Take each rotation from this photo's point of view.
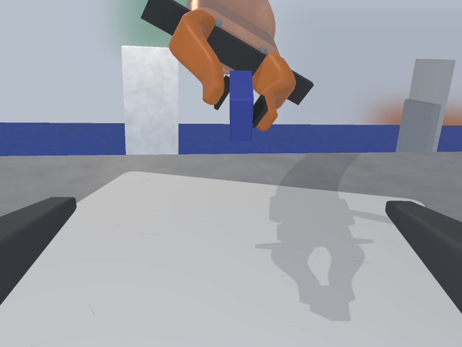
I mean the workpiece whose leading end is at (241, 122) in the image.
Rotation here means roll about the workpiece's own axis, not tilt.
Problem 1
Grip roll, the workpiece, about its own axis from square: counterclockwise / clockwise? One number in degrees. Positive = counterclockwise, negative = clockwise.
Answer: +31
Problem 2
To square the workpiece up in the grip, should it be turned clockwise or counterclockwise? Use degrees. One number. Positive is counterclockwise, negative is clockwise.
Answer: -31
